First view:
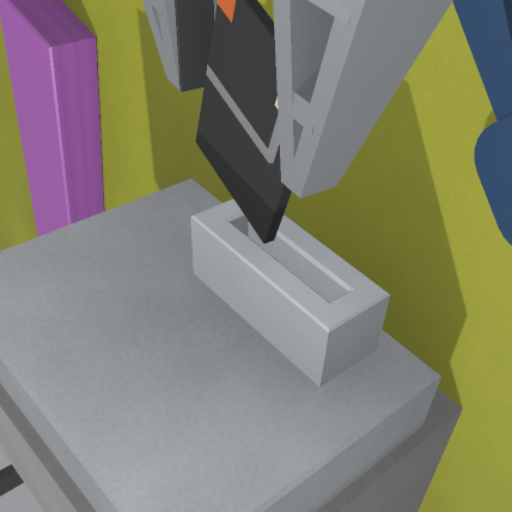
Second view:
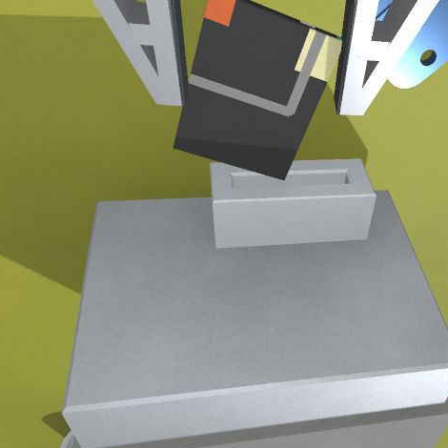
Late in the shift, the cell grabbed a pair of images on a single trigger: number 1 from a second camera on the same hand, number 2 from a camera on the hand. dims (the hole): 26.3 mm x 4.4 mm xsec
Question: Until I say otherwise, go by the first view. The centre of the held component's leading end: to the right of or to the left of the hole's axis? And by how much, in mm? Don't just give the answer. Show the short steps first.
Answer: Leading end at [233, 190], hole at [286, 252]
Gap along the axis ≈ 5.2 mm
Pushed straight in, it lands at [233, 215]
Its miss has a component of 54.4 px left
Scale that way ≈ 5.7 px/mm
Offset = 54.4 / 5.7 = 9.5 mm
=> Left, 9.5 mm

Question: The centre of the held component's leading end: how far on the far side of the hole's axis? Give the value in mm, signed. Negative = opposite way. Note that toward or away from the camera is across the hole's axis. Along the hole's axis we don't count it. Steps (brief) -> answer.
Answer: The first view: leading end at [233, 190], hole at [286, 252]
The second view: leading end at [230, 162], hole at [292, 178]
Let g be the gap along the axis, d the offset away from the first view's camera, and s the offset to the right in the first view
s ≈ -9.5 mm
In the first view it looks 9.8 mm out along the axis: 0.78 g + 0.63 d + 0.03 s = 9.8
In the second view it looks -13.3 mm across the axis (right is positive): -0.87 d + 0.5 s = -13.3
Solving: g = 5.0 mm, d = 9.8 mm
=> 9.8

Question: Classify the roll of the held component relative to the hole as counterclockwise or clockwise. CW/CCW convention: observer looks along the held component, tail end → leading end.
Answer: Clockwise

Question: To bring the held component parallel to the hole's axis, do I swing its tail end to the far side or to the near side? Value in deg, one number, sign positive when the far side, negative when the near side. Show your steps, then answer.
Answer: If it were straight, the held component would be seen about 56° from end-on
It's seen about 42° from end-on
Its tail end leans 56 - 42 = 14° to the near side, so its leading end points to the far side
=> 14
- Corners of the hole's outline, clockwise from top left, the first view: [229, 219], [248, 210], [349, 288], [329, 300]
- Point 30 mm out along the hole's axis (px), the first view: [300, 81]
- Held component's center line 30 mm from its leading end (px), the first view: [270, 42]
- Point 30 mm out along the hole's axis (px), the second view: [301, 44]
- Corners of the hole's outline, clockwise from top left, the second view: [232, 174], [346, 170], [350, 182], [234, 186]
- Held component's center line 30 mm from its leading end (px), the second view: [277, 25]
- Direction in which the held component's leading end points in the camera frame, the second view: [-0.39, 0.65, 0.65]
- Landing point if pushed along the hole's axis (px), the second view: [231, 182]

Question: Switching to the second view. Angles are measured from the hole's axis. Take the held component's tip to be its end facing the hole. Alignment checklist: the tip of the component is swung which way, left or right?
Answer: left

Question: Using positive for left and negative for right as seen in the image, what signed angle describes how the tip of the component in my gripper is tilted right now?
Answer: 17°

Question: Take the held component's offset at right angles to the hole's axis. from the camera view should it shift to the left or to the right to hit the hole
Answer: to the right
